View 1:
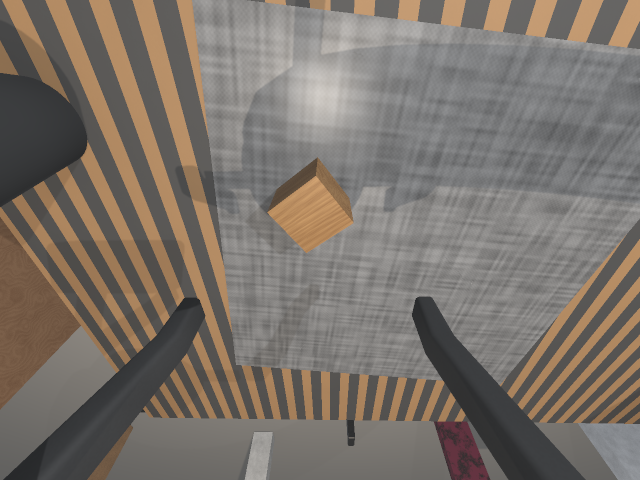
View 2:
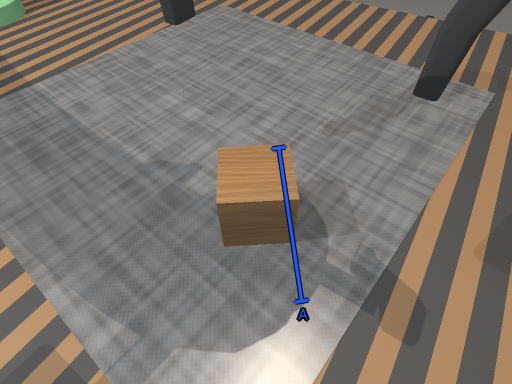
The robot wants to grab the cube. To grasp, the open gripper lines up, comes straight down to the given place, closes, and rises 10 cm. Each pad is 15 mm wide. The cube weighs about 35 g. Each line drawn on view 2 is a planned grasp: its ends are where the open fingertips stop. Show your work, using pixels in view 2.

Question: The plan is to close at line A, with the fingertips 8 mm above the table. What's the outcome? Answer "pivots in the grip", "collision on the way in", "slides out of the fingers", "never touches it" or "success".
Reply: Open fingertips: (278, 147) and (301, 301)
Way in: clear.
The fingers overlap it by 31 mm from their tips.
Width at the pads: 38 mm
Once gripped, the pads press on it head-on.
Weight: about 35 g
Center of mass: (256, 195), 18 mm horizontally from the middle of where it's gripped
The pads can hold that.
Answer: success
